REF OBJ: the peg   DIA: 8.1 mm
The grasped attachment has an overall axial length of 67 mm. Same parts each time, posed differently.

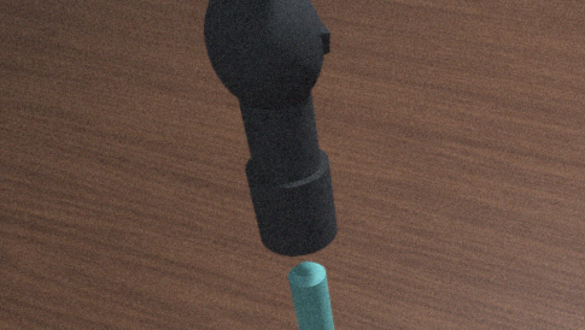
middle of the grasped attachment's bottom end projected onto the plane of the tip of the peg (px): (305, 269)

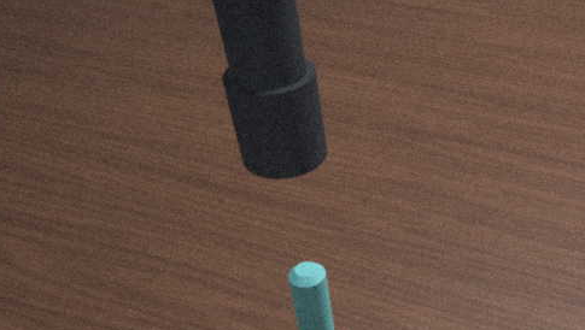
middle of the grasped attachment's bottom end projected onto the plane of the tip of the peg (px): (305, 269)

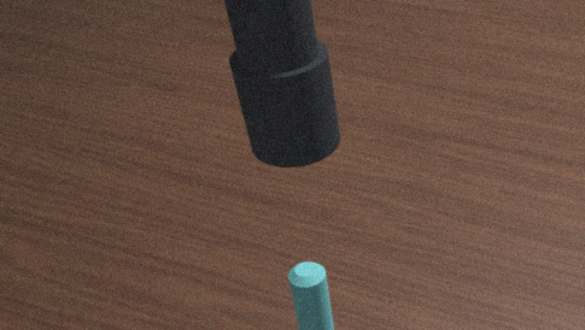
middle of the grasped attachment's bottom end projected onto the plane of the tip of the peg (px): (318, 280)

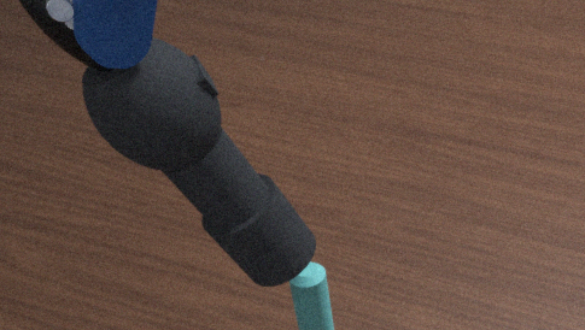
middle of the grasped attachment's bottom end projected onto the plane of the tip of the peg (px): (287, 277)

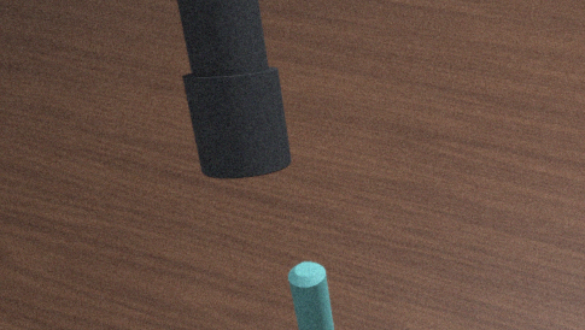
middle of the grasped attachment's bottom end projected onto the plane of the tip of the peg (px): (274, 286)

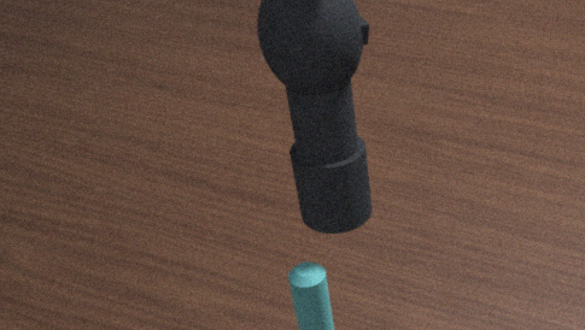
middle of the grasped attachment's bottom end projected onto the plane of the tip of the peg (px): (340, 235)

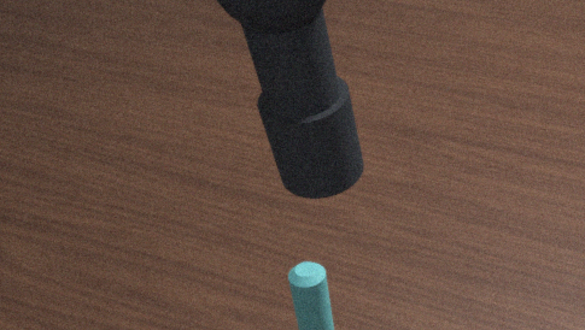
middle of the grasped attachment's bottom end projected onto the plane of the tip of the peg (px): (336, 272)

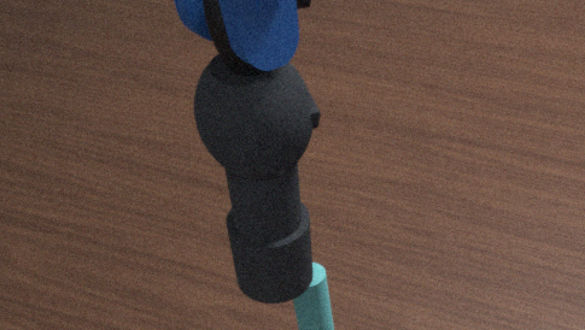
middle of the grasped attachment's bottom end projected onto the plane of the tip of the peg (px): (276, 279)
